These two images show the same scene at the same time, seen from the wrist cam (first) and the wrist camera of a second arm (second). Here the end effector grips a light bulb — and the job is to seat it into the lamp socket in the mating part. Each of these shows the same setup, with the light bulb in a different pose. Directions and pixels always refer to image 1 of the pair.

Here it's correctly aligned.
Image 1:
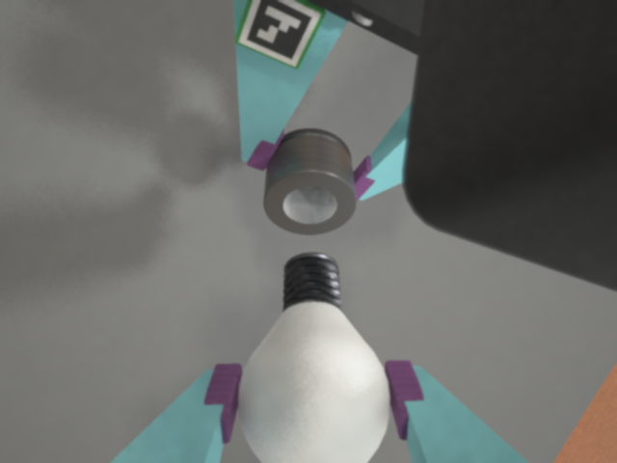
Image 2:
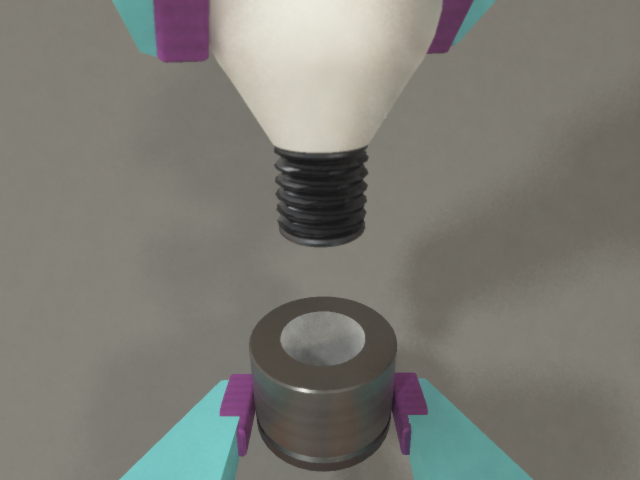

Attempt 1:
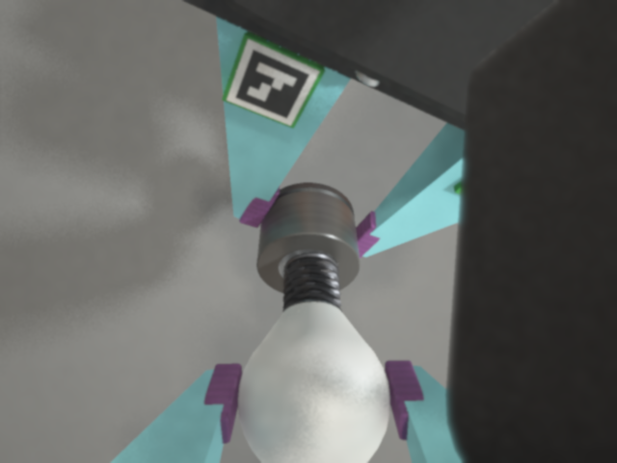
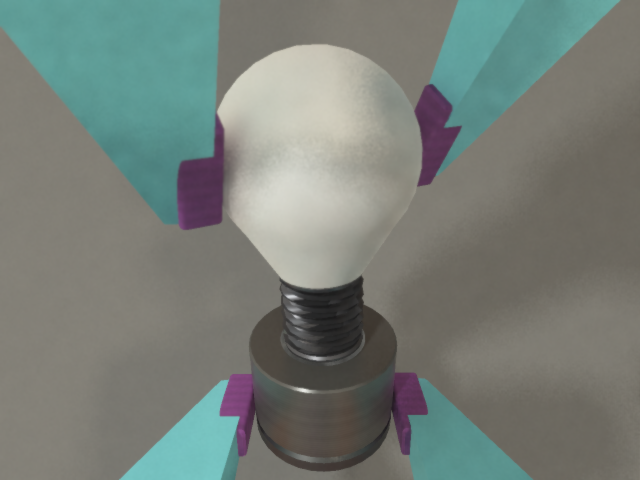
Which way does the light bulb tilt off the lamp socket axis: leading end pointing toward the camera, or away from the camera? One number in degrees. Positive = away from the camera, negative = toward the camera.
-3.4

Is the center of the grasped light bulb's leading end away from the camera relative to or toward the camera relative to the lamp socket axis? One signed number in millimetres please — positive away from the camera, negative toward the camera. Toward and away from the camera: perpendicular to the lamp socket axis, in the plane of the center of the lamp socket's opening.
-2.3

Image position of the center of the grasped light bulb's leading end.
[311, 267]

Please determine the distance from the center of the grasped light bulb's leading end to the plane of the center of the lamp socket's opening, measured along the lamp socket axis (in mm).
1.3 mm

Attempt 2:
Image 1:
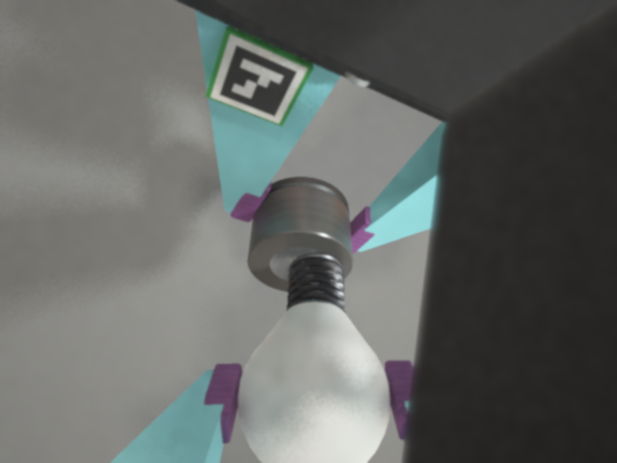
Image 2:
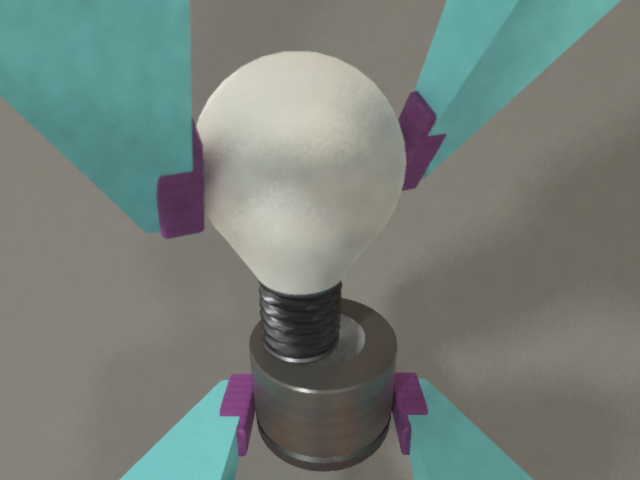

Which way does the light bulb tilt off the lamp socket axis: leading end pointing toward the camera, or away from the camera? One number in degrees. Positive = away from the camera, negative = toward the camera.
0.4

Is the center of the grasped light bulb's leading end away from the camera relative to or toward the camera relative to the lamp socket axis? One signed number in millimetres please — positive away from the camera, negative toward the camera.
0.7

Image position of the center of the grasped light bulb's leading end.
[316, 268]

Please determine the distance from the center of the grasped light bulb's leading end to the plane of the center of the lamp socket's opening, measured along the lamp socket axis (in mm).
0.4 mm
